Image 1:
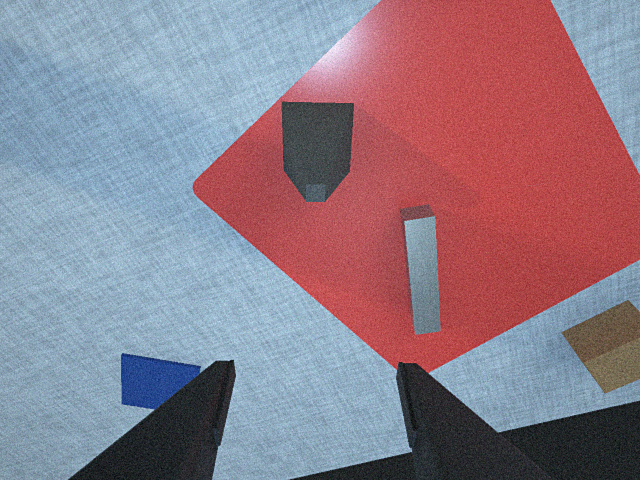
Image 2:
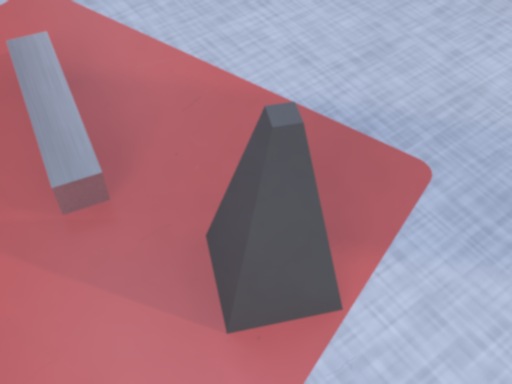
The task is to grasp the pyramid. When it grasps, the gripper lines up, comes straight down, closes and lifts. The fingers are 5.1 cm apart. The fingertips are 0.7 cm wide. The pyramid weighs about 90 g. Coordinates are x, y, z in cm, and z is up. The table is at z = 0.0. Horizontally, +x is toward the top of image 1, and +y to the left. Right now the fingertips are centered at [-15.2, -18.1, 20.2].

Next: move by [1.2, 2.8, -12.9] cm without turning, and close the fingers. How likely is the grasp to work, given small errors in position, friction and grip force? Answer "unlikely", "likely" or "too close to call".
unlikely

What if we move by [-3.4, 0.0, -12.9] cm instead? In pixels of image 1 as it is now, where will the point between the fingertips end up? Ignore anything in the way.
[318, 243]

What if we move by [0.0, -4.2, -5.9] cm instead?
[412, 261]

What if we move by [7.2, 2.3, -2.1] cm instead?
[228, 118]

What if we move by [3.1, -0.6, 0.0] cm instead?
[336, 290]
